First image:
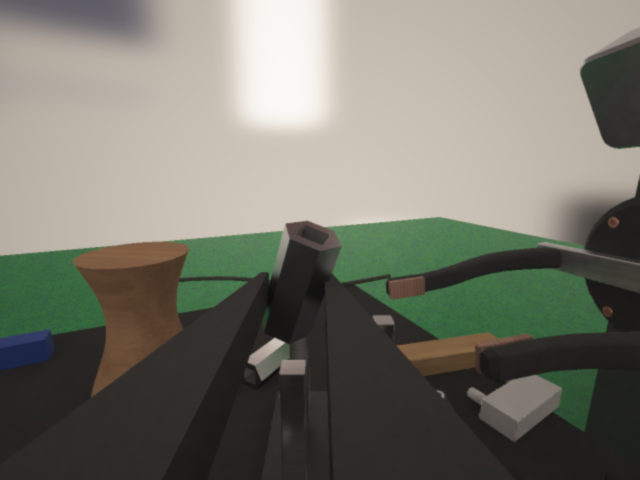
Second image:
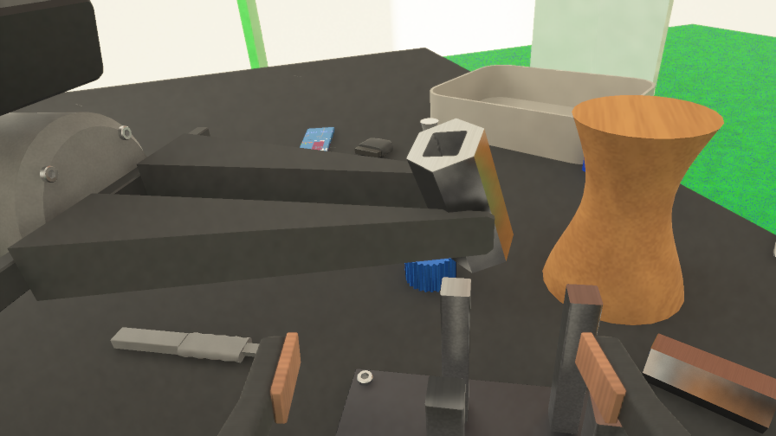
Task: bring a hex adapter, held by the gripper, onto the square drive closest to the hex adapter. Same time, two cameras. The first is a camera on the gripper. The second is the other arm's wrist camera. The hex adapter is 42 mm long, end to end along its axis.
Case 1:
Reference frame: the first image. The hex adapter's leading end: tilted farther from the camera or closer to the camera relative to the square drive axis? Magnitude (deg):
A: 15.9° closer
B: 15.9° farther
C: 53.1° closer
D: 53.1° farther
B
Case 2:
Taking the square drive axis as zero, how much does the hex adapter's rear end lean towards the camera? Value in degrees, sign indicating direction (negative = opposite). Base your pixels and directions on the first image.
15.9
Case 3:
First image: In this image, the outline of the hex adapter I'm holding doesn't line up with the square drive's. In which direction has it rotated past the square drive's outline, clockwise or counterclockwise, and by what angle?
Clockwise, 14.8°.
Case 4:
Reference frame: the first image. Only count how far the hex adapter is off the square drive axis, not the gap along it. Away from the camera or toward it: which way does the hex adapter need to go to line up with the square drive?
toward
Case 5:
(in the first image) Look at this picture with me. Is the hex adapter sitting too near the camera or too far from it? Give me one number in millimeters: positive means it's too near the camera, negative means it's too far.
-8.0 mm
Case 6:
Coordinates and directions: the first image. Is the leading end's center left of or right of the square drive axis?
left
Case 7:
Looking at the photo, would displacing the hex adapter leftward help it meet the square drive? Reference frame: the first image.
No
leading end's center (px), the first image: (285, 324)
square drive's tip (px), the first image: (292, 366)
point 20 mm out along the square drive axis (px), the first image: (291, 319)
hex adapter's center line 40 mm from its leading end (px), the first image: (311, 239)
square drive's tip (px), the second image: (455, 286)
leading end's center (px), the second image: (481, 246)
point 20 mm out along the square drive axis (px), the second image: (455, 235)
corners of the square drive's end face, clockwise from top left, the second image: (442, 277), (471, 278), (470, 297), (439, 295)
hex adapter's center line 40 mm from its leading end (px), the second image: (446, 149)
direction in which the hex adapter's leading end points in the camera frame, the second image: [0.35, 0.67, 0.65]
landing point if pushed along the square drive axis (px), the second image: (479, 281)
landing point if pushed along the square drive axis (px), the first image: (286, 355)
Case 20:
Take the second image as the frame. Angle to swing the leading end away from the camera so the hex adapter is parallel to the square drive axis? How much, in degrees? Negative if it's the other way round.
-16.1
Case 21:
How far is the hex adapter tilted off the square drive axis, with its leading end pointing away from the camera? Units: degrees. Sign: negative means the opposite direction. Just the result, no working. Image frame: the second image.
16.1
